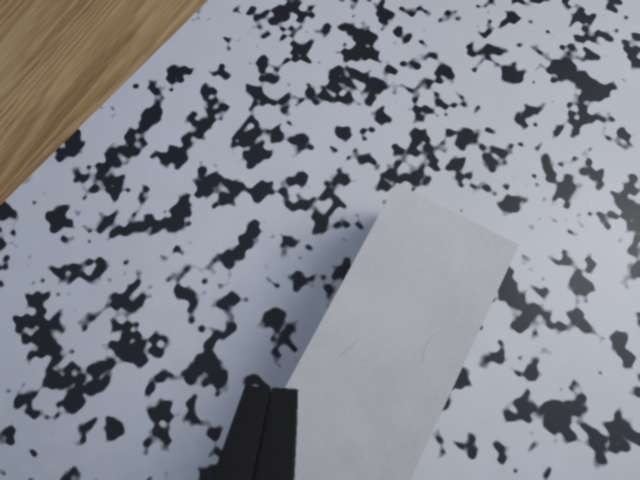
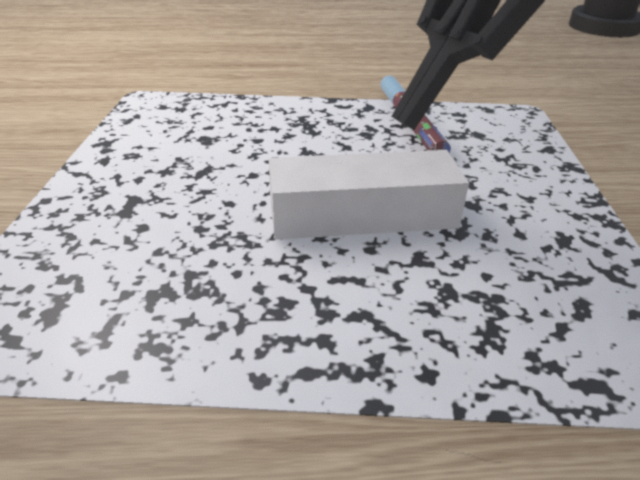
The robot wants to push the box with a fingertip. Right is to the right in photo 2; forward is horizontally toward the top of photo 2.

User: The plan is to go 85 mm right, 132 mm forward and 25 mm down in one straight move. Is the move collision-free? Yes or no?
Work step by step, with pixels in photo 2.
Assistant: Path of the gripper's tip: (402, 123) to (486, 83)
Height above the table: 73 mm to 48 mm
Nothing is in the way.
Answer: Yes
